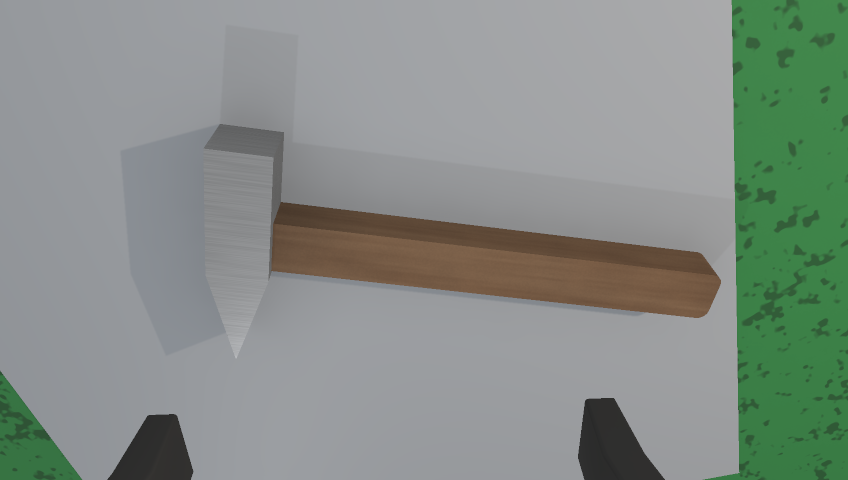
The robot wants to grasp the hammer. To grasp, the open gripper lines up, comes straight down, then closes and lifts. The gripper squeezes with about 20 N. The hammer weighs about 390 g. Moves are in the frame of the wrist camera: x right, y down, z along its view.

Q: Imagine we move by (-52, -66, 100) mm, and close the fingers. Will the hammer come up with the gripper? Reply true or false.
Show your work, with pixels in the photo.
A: Open fingertips: (143, 193) and (386, 185)
Their height above the table: 14 mm
Way in: clear.
The fingers overlap it by 11 mm from their tips.
Width at the pads: 28 mm
Once gripped, the pads press on it head-on.
Weight: about 390 g
Center of mass: (274, 233), 22 mm horizontally from the middle of where it's gripped
The pads can hold that.
Answer: true

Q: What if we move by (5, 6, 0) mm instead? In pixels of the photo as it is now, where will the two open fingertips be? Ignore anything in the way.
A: (207, 472) and (602, 457)

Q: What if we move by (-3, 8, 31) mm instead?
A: (213, 438) and (544, 426)

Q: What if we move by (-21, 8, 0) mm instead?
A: (96, 478) and (492, 464)

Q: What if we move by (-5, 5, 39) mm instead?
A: (216, 419) and (533, 407)
